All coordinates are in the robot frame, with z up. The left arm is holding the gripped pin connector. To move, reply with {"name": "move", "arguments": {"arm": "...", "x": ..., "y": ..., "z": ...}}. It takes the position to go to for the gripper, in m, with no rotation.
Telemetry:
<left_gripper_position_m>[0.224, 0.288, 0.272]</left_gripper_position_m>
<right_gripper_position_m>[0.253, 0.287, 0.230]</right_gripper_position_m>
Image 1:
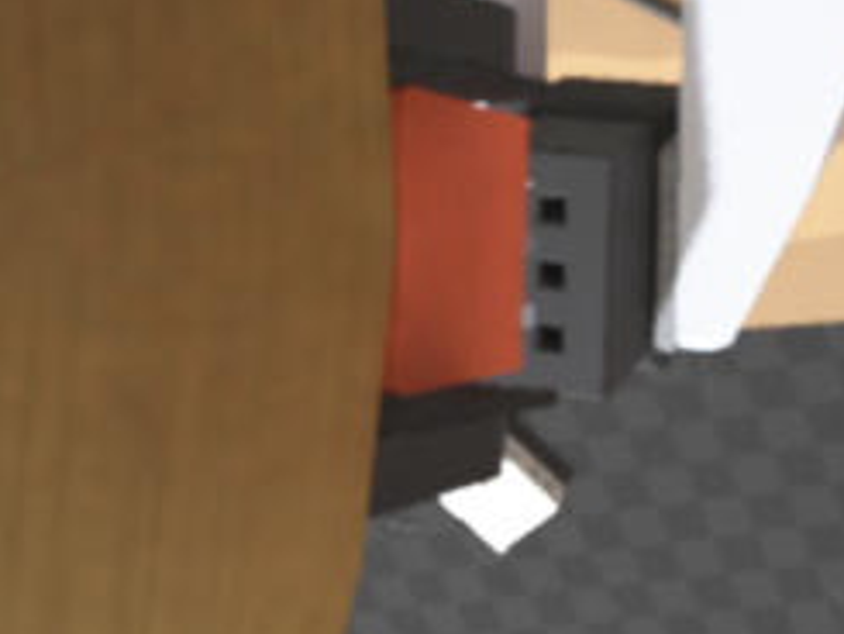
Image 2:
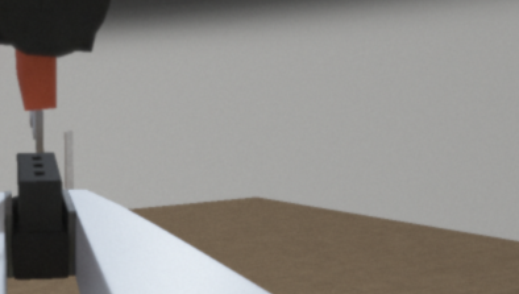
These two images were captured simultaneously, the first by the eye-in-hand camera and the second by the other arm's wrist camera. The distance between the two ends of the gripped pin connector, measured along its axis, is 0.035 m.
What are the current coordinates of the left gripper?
[0.224, 0.288, 0.272]
